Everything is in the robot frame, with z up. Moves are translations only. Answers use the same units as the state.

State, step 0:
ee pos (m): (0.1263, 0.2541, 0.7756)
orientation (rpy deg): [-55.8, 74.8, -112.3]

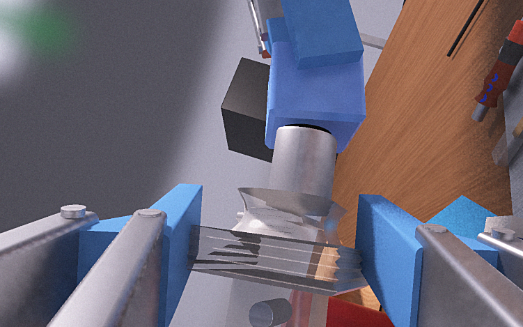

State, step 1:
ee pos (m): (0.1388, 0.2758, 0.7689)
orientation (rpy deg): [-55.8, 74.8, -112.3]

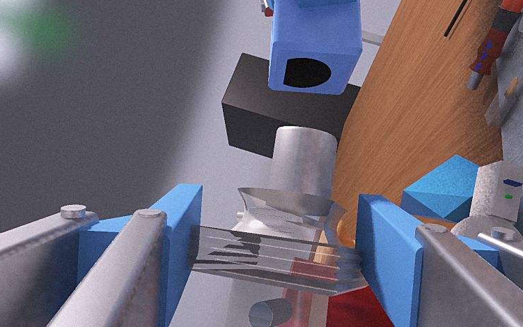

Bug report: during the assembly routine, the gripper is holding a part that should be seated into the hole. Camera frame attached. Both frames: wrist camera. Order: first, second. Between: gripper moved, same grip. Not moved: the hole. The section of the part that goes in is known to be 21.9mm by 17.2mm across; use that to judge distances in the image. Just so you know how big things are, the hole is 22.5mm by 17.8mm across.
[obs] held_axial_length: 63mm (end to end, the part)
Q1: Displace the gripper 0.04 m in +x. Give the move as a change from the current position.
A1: (0.0400, 0.0000, 0.0000)

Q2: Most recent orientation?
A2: [-55.8, 74.8, -112.3]

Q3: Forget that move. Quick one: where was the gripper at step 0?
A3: (0.1263, 0.2541, 0.7756)
